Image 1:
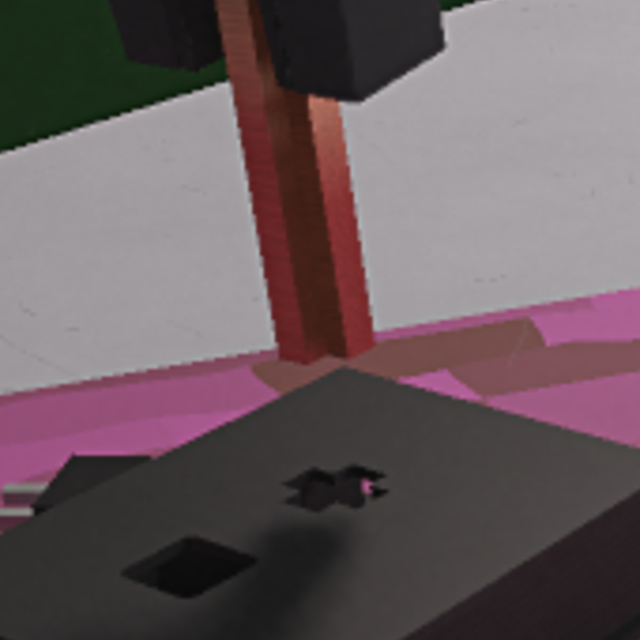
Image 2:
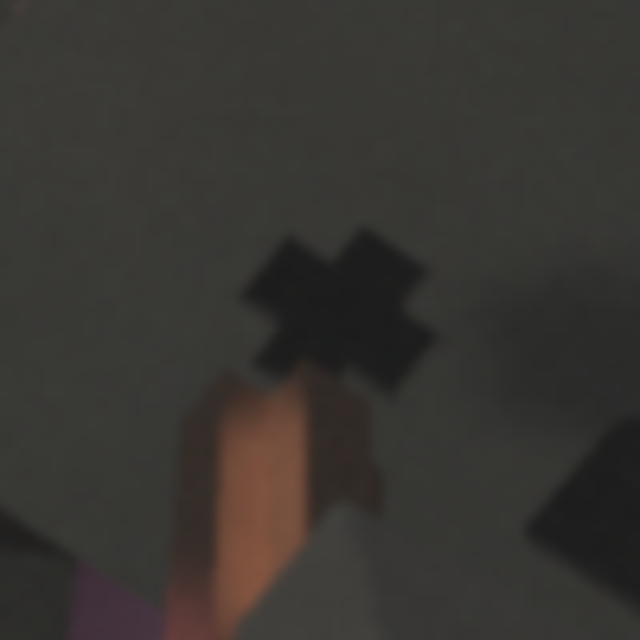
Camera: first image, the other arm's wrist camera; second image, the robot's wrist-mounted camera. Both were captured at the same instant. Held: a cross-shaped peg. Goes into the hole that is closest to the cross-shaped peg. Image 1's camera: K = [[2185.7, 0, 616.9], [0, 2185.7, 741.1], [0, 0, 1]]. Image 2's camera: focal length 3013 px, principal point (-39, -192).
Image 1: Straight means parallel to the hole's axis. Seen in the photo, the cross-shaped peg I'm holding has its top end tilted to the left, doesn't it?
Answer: Yes
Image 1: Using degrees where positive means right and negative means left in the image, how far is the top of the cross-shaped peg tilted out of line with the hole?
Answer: -3°
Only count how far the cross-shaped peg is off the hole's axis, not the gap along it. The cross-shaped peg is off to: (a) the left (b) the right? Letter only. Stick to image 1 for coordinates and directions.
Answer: b
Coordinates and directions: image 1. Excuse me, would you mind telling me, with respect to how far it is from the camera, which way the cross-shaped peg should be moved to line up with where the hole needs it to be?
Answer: Nearer the camera
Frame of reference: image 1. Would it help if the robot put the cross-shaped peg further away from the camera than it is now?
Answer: No
